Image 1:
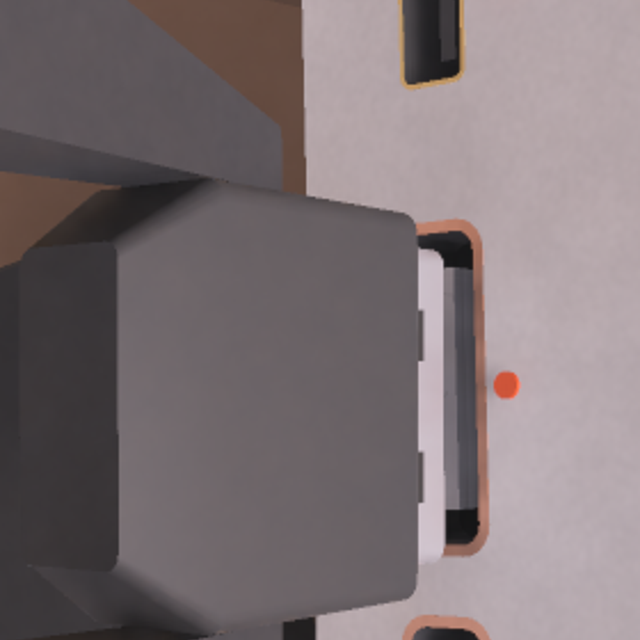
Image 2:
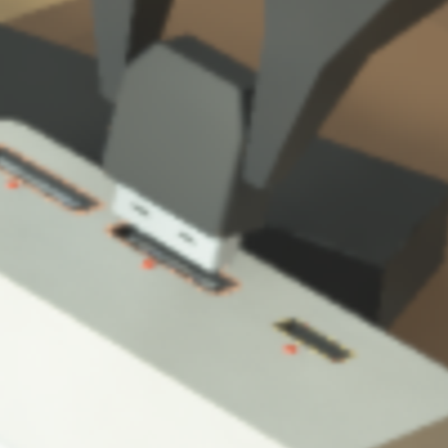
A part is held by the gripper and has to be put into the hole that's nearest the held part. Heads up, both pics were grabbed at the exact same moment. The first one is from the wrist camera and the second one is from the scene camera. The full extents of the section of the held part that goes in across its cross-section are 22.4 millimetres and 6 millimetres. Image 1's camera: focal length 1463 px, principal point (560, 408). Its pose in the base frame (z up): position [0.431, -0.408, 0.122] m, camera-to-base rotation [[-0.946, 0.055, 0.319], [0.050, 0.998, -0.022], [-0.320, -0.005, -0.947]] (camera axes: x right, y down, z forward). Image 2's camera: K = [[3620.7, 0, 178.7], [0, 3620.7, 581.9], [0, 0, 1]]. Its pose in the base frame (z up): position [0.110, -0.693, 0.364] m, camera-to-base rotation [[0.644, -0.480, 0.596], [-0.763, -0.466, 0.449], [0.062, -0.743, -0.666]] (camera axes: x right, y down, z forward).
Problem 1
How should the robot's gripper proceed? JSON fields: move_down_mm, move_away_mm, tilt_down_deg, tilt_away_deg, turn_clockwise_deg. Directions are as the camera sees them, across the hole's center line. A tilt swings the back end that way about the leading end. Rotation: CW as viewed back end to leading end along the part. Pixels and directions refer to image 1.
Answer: {"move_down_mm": -1.3, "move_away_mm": -0.3, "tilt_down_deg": 0, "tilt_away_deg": 0, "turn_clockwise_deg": -2}
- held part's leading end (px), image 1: (413, 406)
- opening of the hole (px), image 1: (440, 388)
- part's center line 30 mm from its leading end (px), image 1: (76, 406)
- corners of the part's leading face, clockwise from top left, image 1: (380, 254), (445, 249), (446, 563), (381, 559)
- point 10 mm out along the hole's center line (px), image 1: (351, 387)
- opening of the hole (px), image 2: (172, 257)
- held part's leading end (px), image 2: (171, 237)
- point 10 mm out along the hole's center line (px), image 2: (186, 201)
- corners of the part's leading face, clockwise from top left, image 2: (108, 210), (133, 202), (236, 265), (211, 273)
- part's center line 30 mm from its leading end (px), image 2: (214, 64)
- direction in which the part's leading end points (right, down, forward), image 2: [-0.22, 0.83, 0.51]
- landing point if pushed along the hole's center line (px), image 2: (168, 253)
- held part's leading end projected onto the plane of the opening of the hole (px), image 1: (436, 406)
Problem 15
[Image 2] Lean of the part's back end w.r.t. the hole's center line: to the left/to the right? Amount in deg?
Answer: 0.0°
